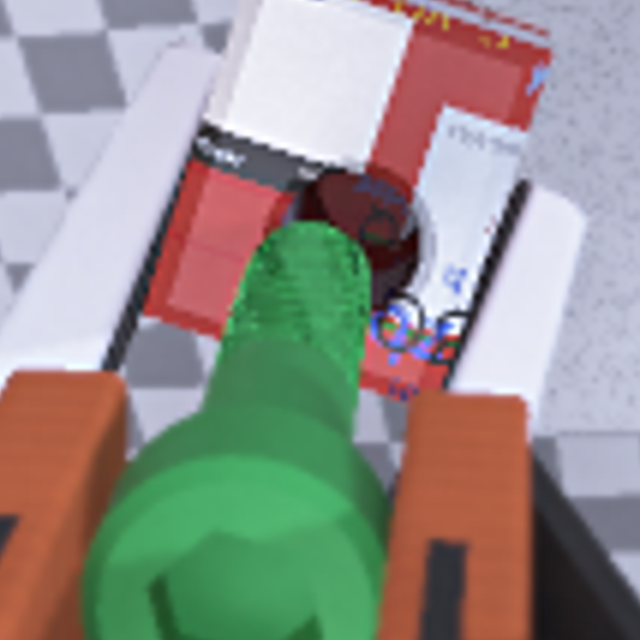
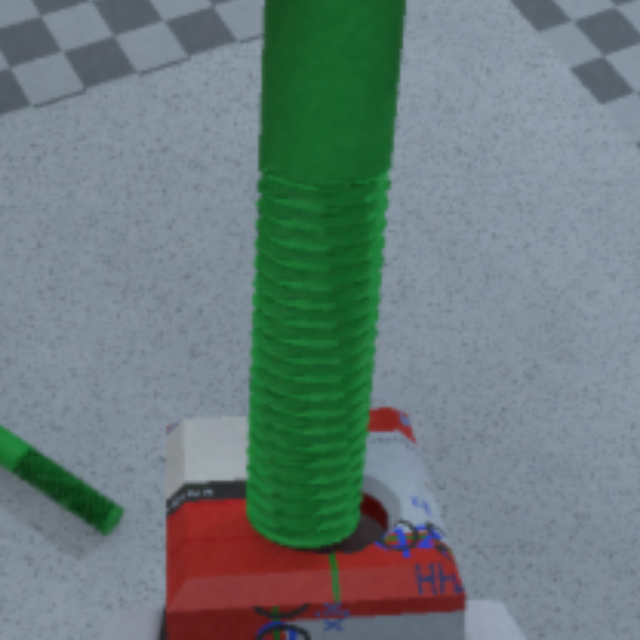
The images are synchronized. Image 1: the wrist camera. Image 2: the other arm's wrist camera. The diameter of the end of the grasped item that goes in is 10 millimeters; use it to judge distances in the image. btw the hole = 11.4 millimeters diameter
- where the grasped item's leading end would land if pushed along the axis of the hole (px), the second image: (302,531)

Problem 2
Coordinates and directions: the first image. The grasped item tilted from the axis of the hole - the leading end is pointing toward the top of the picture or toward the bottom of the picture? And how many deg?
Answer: up, 5°

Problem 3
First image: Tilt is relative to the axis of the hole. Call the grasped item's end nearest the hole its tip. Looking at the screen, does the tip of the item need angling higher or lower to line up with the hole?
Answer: Lower
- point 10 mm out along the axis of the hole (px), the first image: (339,266)

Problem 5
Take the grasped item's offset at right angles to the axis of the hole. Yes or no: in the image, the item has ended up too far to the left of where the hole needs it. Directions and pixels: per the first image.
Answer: Yes

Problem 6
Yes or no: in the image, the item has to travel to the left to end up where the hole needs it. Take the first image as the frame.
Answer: No
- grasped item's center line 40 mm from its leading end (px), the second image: (331,60)
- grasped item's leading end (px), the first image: (308,280)
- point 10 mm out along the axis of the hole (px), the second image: (322,410)
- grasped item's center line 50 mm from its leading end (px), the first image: (258,508)

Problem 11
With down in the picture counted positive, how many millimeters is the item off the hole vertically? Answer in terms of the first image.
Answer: 2.5 mm

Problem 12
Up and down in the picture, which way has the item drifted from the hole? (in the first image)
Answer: Down
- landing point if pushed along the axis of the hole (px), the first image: (310,277)
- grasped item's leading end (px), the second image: (302,514)
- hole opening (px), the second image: (323,508)
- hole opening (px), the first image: (349,245)

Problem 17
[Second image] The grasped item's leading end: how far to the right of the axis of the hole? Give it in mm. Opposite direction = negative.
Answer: -1.9

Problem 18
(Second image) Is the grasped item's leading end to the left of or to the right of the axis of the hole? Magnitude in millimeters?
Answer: left, 1.9 mm

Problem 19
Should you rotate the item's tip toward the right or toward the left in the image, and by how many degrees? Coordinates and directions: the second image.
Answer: Toward the right, 4°
